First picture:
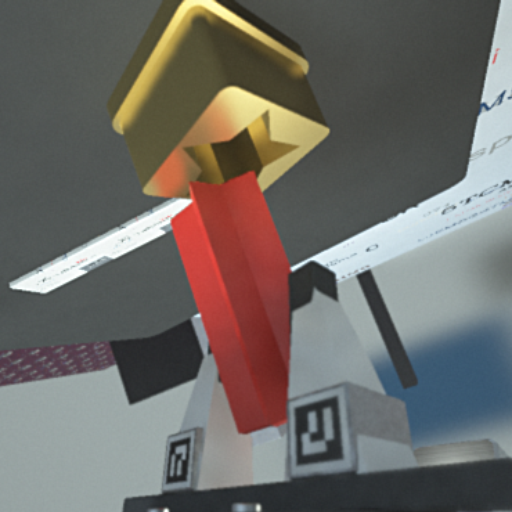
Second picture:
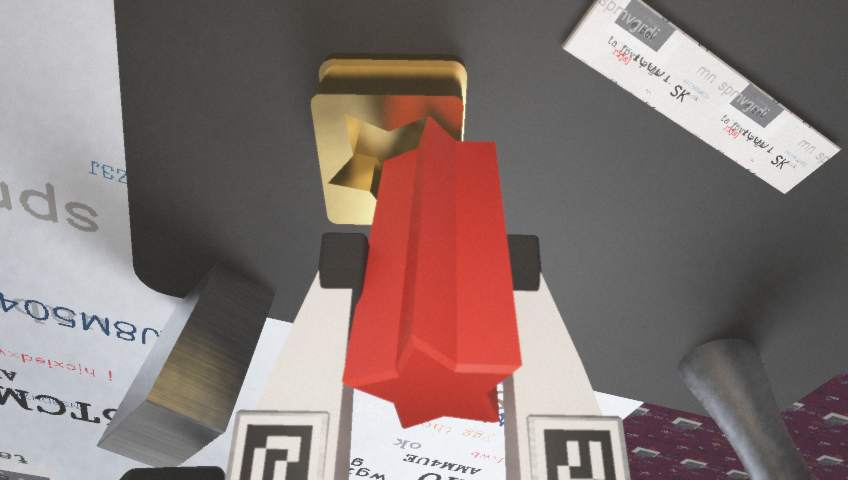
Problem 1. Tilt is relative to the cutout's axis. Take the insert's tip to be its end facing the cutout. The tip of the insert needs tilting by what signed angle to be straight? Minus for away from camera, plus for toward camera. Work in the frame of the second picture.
-4°

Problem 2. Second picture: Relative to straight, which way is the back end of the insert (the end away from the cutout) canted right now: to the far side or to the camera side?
Far side

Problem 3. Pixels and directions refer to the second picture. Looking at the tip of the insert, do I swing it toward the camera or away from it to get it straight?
Away

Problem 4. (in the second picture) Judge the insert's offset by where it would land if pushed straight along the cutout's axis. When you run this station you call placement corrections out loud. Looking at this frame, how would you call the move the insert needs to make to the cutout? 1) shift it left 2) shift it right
1

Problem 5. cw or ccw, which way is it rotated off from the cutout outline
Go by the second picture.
cw

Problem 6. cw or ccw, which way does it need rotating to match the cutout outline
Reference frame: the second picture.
ccw

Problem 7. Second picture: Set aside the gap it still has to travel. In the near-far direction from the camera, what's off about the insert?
It's too near the camera.

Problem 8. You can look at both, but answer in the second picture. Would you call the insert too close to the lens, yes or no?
Yes
